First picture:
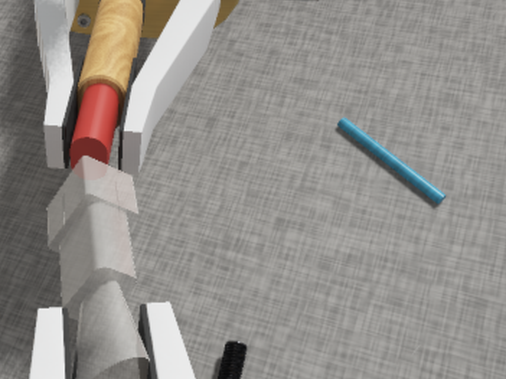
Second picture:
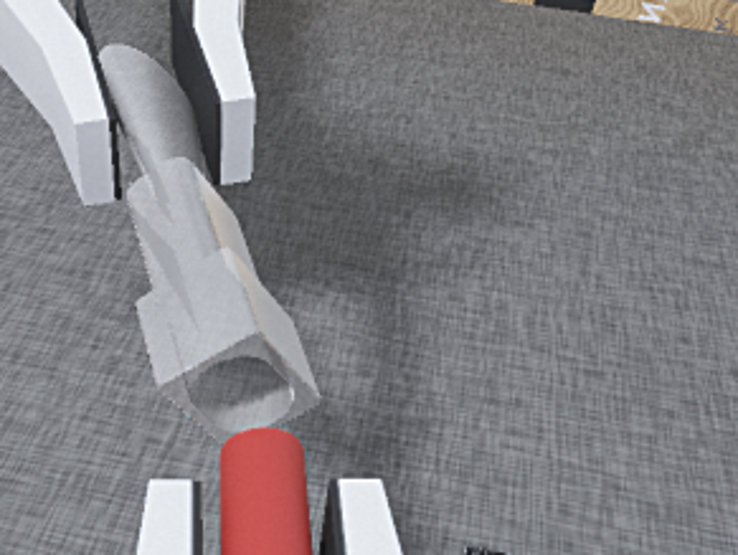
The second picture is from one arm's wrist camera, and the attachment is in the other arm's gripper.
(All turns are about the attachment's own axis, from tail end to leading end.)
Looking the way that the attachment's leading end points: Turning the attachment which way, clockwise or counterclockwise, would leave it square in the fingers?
counterclockwise
